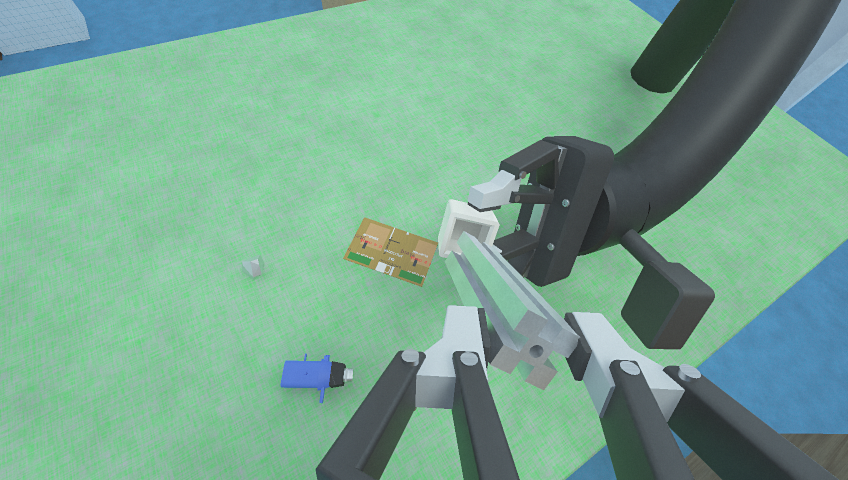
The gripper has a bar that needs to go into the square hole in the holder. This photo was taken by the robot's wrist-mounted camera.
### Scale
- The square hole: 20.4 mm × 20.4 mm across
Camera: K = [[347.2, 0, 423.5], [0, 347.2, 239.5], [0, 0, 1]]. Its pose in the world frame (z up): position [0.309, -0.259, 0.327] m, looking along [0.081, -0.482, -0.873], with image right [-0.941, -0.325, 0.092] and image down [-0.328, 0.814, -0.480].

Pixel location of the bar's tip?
(469, 254)
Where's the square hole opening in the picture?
(468, 239)
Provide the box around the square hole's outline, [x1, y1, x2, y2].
[447, 220, 490, 258]
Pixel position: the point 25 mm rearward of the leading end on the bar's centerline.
(480, 270)
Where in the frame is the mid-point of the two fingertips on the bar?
(521, 323)
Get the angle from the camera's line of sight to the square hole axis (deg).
25
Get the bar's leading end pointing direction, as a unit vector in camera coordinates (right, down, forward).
[-0.08, -0.26, 0.96]
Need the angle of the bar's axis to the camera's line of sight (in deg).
22
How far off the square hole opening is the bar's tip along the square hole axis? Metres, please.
0.0131 m
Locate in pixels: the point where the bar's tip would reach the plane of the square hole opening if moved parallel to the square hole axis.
(466, 244)
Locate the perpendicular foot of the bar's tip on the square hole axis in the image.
(471, 249)
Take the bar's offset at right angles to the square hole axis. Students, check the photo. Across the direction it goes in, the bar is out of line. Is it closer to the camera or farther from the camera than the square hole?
Farther
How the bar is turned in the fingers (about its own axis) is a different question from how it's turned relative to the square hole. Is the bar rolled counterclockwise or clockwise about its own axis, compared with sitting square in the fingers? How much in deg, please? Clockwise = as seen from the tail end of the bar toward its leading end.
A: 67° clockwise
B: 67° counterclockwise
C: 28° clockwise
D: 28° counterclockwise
C
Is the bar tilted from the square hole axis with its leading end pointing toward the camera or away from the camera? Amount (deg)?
7° away
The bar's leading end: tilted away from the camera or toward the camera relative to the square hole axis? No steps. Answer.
away
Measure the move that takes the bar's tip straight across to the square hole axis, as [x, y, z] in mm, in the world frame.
[0.0, -1.9, 2.5]
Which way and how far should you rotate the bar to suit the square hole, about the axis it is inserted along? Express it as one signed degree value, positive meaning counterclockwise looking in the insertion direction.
+17°
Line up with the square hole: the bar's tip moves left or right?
right
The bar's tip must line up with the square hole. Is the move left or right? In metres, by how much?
0.0017 m right
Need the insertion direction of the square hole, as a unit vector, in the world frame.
[0.20, -0.78, -0.60]
